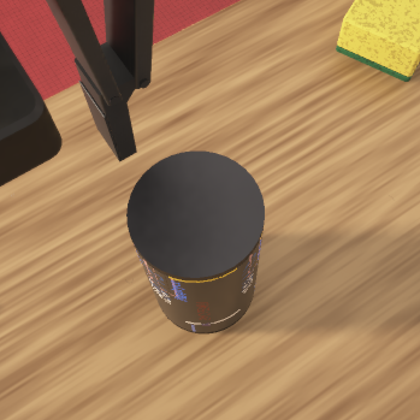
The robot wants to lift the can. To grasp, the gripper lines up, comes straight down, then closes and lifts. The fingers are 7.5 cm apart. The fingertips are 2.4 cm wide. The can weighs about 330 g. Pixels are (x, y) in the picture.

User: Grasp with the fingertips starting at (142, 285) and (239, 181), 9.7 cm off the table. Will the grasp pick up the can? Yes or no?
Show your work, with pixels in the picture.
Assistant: Way in: clear.
The fingers overlap it by 2.5 cm from their tips.
Width at the pads: 6.5 cm
Once gripped, the pads press on it head-on.
Weight: about 330 g
Center of mass: (201, 253), 0.2 cm horizontally from the middle of where it's gripped
The pads can hold that.
Answer: Yes
